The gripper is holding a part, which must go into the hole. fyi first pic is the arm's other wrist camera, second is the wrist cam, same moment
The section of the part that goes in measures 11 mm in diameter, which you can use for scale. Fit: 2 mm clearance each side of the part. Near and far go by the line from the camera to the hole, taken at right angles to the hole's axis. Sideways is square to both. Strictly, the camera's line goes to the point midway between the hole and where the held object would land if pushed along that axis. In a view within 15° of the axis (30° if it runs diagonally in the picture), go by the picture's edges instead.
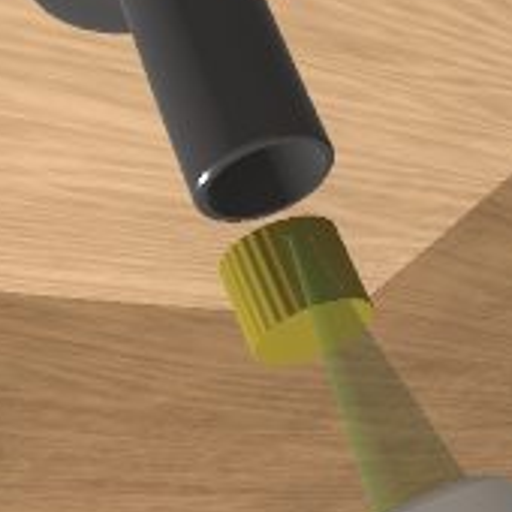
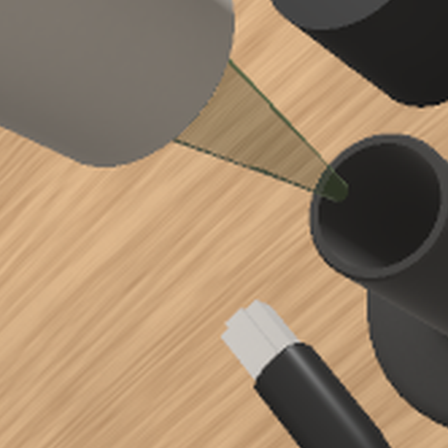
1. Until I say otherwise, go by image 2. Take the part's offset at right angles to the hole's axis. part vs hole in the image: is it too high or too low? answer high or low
low
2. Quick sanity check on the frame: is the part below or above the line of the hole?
Below
